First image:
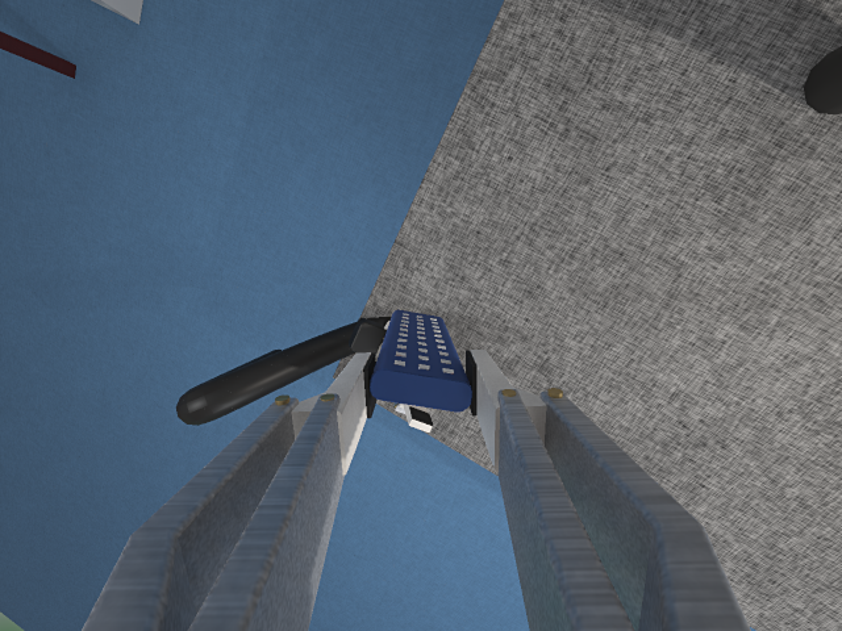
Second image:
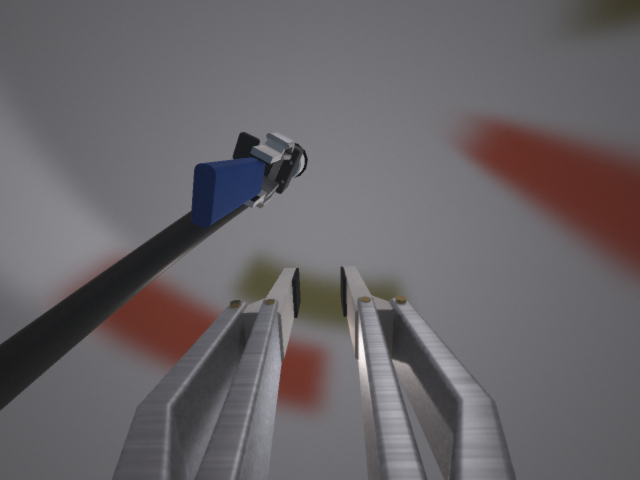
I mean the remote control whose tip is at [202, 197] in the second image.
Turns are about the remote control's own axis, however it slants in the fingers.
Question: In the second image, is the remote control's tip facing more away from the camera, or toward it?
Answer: Toward

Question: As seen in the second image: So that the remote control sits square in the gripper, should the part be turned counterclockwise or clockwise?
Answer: Clockwise

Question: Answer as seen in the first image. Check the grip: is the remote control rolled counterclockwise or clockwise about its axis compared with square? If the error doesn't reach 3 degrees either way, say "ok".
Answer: Clockwise

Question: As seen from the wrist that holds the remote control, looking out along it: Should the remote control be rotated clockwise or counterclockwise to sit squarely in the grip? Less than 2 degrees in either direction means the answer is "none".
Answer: Counterclockwise

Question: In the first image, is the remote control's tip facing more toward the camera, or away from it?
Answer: Away

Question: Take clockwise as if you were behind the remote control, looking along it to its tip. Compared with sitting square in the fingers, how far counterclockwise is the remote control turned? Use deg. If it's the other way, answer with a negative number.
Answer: -12
